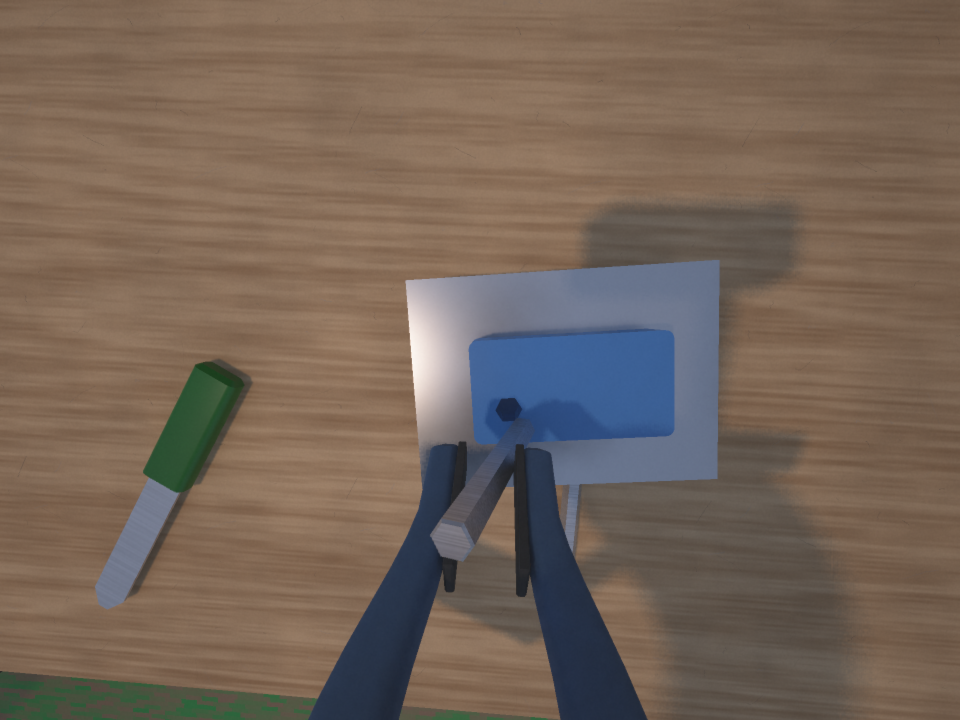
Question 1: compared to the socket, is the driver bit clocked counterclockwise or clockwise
clockwise

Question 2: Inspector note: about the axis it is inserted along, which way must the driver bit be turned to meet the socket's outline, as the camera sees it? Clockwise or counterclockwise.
counterclockwise

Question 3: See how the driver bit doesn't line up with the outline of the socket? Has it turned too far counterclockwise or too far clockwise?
clockwise

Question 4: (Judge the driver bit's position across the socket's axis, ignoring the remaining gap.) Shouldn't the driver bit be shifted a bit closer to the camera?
Yes

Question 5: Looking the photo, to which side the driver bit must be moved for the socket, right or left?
Left

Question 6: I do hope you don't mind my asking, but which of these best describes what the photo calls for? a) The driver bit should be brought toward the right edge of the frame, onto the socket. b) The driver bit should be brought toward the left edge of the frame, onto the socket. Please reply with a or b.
b

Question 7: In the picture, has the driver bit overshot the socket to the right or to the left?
It has overshot to the right.

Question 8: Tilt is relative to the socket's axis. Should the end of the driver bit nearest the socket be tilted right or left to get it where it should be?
left

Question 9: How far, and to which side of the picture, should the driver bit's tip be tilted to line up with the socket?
15° to the left

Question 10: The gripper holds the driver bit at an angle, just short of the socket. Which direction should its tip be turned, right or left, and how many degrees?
Left, 15 degrees
